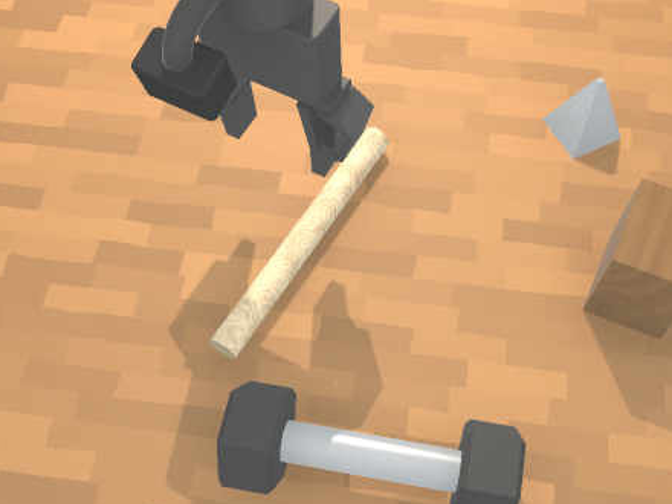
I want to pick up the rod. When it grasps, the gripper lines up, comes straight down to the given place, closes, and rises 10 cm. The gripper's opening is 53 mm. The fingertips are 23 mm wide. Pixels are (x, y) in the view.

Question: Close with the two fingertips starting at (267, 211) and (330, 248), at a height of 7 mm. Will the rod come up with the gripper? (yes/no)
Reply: yes
